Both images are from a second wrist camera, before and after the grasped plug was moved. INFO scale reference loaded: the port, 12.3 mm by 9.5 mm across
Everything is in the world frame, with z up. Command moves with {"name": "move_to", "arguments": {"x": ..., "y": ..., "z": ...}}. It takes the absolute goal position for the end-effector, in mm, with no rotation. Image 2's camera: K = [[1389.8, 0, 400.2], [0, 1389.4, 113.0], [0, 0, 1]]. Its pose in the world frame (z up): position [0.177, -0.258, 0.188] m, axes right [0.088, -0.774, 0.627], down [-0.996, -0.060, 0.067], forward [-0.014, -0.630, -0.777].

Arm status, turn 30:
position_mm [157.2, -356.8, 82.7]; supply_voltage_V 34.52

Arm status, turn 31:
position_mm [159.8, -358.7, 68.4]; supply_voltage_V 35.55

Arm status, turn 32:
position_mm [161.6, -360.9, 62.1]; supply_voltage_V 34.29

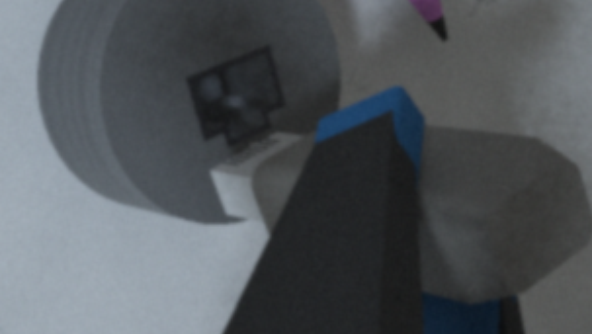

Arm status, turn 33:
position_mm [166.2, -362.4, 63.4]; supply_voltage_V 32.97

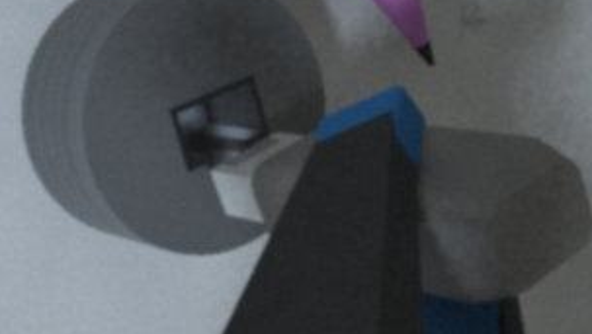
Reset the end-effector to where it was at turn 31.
{"name": "move_to", "arguments": {"x": 159.8, "y": -358.7, "z": 68.4}}
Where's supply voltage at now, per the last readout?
32.97 V
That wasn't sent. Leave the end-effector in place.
{"name": "move_to", "arguments": {"x": 166.2, "y": -362.4, "z": 63.4}}
